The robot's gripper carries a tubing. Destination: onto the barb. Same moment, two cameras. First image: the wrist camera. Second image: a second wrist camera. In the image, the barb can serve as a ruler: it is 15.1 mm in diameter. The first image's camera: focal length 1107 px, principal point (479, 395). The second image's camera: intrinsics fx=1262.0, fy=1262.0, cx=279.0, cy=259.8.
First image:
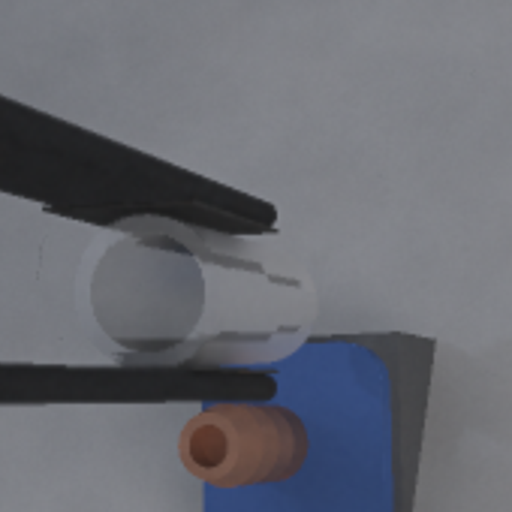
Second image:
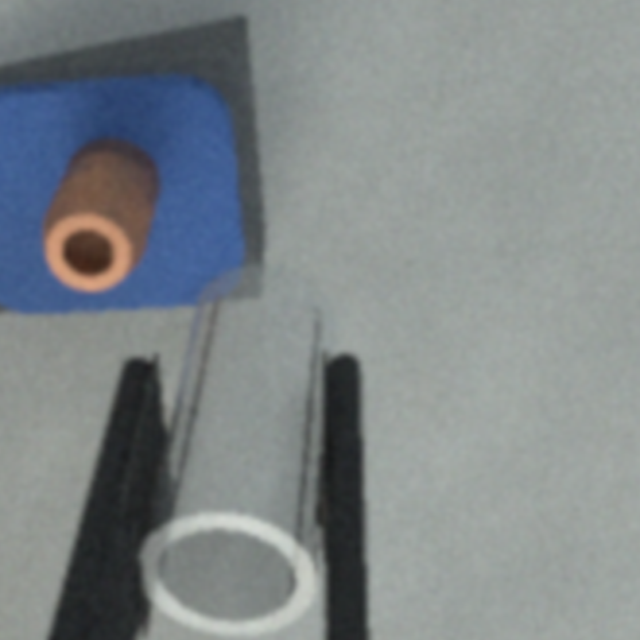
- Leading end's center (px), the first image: (260, 304)
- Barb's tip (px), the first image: (208, 446)
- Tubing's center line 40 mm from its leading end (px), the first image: (166, 294)
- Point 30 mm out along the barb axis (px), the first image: (106, 450)
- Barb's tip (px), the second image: (88, 253)
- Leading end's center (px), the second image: (265, 320)
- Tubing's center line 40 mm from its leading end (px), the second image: (233, 534)
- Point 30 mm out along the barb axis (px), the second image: (48, 366)
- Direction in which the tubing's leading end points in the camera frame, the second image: [0.08, -0.58, 0.81]
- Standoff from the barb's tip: 1.7 mm
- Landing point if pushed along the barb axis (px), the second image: (266, 314)
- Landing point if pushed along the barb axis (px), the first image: (265, 305)

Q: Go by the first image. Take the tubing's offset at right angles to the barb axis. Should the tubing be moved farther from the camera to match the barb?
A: Yes

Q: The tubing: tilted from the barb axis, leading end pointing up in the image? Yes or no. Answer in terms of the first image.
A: Yes

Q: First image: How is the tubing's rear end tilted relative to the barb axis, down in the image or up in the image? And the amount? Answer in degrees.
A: Down, 3°

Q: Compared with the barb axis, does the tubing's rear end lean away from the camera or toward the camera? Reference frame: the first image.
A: Toward
